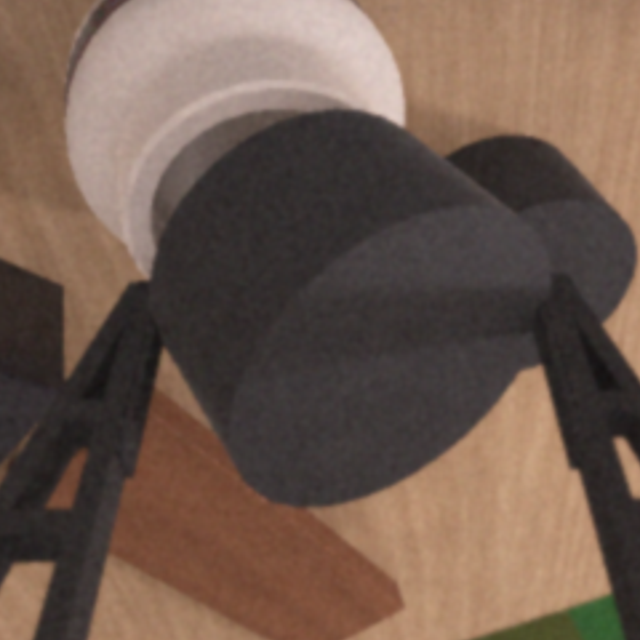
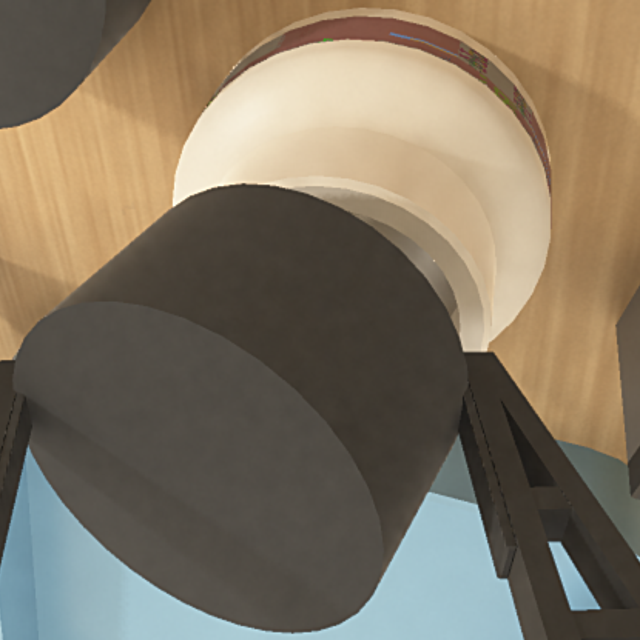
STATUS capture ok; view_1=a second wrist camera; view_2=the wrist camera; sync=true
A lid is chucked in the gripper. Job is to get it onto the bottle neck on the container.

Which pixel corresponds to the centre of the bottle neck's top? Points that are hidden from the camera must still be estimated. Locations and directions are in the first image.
(270, 215)
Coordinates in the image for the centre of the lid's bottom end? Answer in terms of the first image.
(304, 259)
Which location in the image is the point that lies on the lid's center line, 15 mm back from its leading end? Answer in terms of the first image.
(352, 313)
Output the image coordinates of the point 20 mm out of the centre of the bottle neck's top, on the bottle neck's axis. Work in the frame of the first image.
(296, 291)
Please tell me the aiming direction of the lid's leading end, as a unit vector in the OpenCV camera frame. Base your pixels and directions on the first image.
[-0.51, -0.56, 0.65]
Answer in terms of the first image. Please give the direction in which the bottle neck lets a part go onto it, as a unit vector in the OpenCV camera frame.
[-0.26, -0.63, 0.73]
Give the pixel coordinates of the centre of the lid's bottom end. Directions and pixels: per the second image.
(290, 350)
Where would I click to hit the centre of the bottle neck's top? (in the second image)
(326, 322)
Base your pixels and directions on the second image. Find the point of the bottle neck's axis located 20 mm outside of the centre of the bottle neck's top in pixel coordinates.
(300, 410)
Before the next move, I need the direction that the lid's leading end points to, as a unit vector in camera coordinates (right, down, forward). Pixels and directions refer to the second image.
[0.49, -0.58, 0.65]
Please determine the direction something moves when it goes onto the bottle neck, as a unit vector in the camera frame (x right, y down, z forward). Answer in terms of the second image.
[0.24, -0.64, 0.73]
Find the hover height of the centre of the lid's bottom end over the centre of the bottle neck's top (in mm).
10
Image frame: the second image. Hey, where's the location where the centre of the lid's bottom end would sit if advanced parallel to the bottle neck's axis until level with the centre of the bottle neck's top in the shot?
(304, 307)
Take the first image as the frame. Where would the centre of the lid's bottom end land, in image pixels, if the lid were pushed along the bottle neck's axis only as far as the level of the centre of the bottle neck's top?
(291, 222)
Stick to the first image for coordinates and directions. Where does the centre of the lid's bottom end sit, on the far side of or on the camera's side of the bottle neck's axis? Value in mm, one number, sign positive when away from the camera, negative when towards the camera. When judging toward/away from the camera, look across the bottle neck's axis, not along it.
+3
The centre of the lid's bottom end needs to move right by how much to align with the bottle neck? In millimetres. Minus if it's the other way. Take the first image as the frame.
-3
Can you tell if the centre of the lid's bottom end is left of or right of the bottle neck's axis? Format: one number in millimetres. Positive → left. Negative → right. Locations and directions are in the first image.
-3
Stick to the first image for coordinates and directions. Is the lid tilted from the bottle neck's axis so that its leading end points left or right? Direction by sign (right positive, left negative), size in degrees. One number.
-15
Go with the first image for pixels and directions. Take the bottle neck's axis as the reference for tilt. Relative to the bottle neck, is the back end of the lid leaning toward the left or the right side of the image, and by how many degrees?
Toward the right side, 15 degrees
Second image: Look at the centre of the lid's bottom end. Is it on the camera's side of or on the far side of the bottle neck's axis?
camera's side
